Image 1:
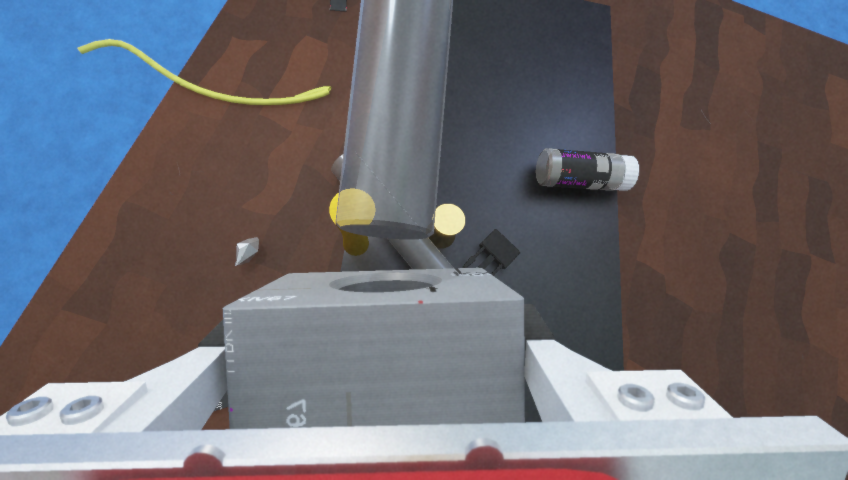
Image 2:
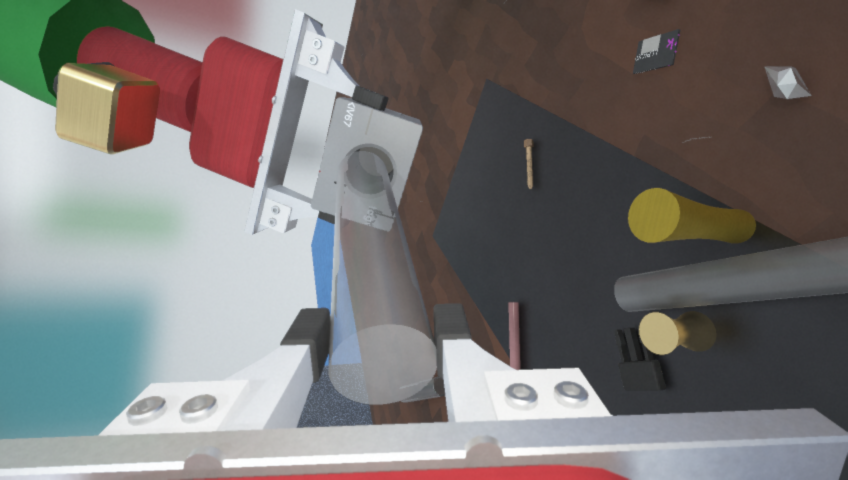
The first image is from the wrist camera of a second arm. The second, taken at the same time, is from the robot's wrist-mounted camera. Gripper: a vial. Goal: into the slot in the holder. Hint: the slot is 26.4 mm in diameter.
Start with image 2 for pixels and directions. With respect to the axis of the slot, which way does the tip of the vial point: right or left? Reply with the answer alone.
Left
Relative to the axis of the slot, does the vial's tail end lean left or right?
Right
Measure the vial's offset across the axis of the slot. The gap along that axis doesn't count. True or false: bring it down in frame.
True
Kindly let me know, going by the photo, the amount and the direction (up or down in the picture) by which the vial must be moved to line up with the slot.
Down, 1 mm
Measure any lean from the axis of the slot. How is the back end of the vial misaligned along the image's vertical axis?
Tilted down
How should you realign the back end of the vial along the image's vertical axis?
Tilt it up
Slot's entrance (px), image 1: (386, 281)
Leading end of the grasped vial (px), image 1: (384, 232)
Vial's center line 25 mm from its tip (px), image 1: (393, 141)
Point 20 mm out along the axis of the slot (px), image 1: (384, 207)
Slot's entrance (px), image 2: (369, 171)
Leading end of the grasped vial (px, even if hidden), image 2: (362, 174)
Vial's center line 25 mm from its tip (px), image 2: (364, 193)
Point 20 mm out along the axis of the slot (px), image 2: (365, 178)
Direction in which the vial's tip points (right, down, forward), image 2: [-0.17, -0.48, 0.86]
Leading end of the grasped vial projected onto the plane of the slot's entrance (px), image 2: (365, 170)
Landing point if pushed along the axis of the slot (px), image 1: (386, 282)
